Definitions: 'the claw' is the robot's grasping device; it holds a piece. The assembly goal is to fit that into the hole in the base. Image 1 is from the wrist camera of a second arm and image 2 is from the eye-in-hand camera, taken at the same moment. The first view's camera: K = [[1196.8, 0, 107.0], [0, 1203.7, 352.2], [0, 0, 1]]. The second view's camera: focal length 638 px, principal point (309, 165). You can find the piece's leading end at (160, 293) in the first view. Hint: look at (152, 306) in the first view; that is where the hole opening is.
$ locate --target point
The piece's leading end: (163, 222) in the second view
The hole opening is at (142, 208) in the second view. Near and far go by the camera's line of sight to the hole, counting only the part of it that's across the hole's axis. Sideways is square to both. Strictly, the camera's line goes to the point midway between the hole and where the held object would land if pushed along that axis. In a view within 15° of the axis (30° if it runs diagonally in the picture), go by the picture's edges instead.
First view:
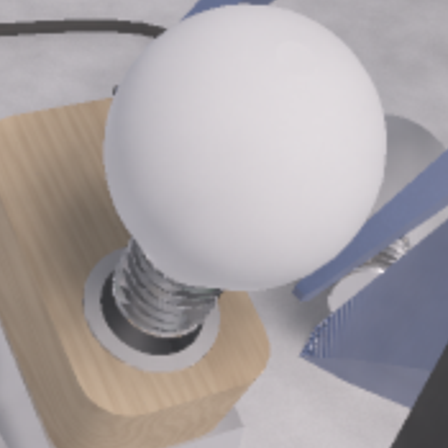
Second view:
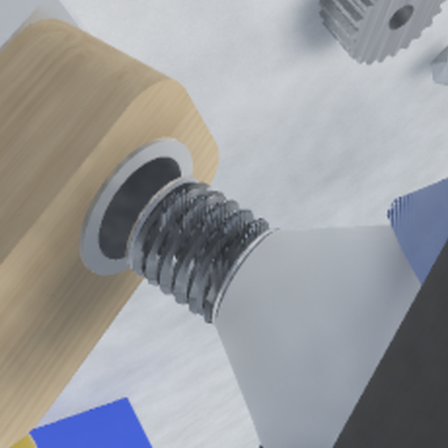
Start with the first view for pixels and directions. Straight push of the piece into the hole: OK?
Yes. It's lined up and straight, so slide it straight in.
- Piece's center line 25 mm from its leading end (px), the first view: (191, 239)
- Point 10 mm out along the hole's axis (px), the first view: (164, 287)
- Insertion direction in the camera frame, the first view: [-0.25, 0.44, 0.86]
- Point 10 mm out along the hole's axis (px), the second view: (175, 229)
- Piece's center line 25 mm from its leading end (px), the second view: (250, 278)
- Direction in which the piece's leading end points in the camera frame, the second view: [-0.83, -0.46, 0.31]
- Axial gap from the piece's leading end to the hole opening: 6.5 mm
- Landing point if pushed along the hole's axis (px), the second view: (141, 209)
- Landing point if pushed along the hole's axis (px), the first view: (152, 305)
